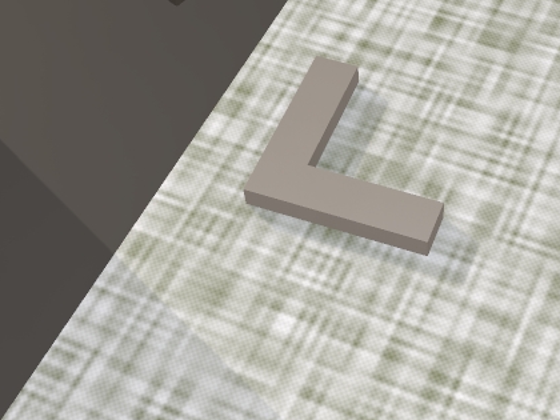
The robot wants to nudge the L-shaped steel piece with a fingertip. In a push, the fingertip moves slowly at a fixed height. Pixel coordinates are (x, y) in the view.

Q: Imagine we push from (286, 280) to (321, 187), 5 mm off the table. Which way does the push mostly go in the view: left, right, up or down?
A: up

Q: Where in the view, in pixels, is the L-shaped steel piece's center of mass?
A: (329, 164)

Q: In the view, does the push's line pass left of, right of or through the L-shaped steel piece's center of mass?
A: Through it

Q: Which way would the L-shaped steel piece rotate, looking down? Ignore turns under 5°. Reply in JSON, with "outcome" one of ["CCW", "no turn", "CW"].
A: {"outcome": "no turn"}
